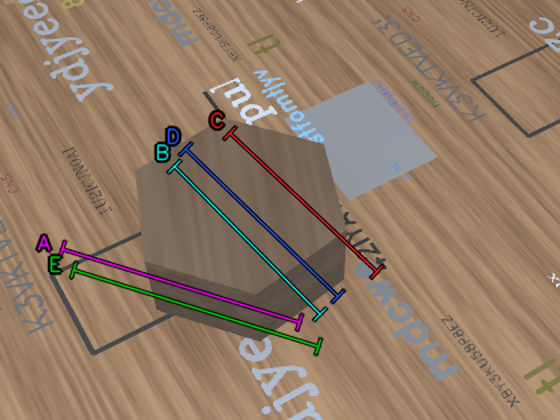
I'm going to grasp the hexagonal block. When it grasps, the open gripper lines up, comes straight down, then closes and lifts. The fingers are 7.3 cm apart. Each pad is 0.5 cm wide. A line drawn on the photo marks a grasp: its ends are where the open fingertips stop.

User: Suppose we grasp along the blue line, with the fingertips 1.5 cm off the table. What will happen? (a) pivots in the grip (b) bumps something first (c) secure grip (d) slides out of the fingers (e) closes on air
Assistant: c
